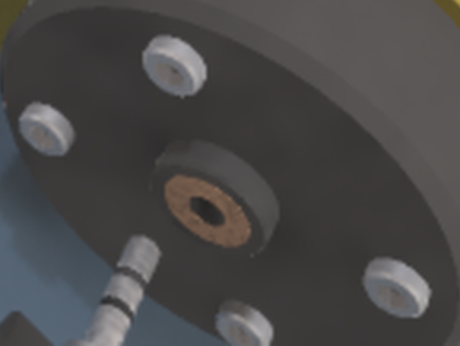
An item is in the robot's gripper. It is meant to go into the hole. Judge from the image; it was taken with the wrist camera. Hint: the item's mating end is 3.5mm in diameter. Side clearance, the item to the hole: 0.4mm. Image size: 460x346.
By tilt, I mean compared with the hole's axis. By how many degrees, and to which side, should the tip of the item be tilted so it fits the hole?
5° to the right

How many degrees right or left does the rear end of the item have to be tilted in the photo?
5° left.

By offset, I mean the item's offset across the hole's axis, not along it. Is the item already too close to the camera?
No

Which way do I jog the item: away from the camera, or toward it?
toward

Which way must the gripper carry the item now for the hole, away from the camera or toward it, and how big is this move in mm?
Toward the camera, 1.5 mm.

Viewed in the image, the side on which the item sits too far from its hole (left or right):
Left

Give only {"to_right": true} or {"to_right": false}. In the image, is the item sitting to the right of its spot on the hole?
{"to_right": false}
